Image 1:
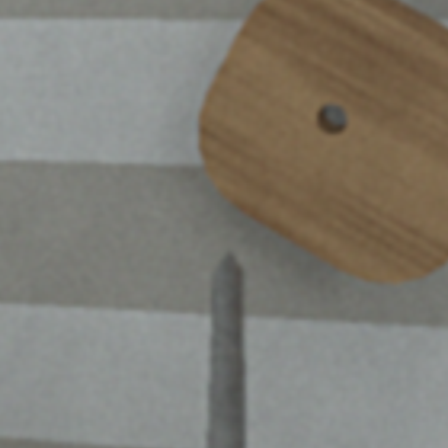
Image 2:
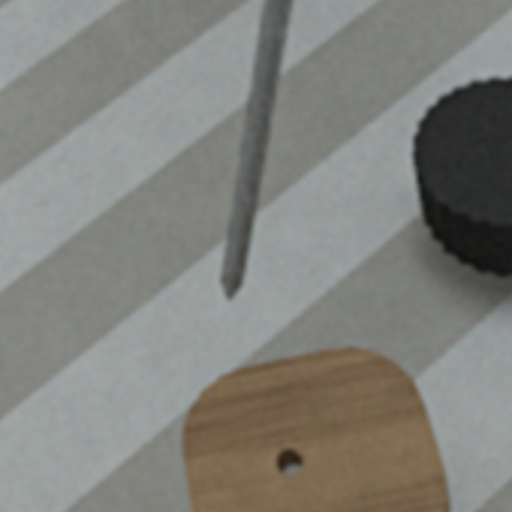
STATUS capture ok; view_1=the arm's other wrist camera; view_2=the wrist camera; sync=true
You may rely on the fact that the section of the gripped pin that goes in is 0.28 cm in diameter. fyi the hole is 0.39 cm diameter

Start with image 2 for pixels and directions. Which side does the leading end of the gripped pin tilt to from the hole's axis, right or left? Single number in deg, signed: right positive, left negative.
-16
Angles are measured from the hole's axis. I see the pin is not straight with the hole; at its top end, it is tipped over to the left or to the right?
It is tipped to the right.
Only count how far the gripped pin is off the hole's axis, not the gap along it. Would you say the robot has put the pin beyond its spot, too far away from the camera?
No
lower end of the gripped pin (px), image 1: [228, 253]
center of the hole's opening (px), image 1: [332, 119]
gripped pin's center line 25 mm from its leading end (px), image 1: [227, 411]
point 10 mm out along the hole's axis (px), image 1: [316, 138]
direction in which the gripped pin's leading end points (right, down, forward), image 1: [-0.01, -0.25, 0.97]
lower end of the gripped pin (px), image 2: [228, 300]
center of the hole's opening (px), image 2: [289, 461]
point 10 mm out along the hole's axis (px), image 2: [278, 430]
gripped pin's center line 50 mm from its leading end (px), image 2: [276, 11]
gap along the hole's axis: 48.0 mm
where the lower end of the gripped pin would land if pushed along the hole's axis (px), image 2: [291, 473]
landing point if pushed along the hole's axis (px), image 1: [324, 130]
